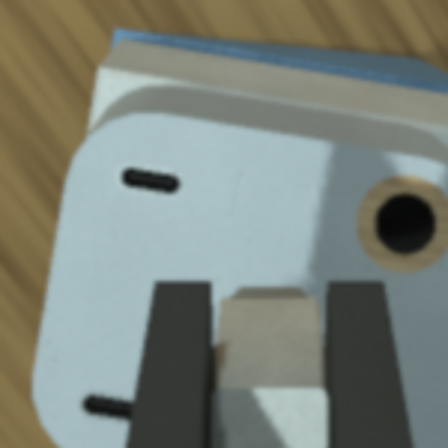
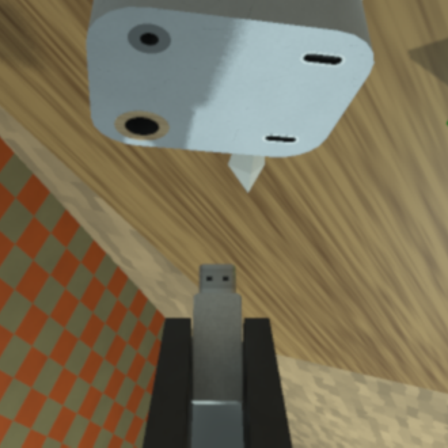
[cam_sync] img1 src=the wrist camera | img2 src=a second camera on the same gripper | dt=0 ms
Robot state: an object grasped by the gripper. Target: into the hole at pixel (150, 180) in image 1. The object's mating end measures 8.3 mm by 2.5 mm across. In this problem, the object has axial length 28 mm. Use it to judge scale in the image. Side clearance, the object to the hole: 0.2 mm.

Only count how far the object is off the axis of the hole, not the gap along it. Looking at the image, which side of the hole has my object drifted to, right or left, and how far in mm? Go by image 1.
Right, 17 mm

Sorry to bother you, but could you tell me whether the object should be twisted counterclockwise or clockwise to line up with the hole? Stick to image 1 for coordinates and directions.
Clockwise

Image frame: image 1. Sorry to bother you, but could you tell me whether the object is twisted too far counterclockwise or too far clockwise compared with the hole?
Counterclockwise
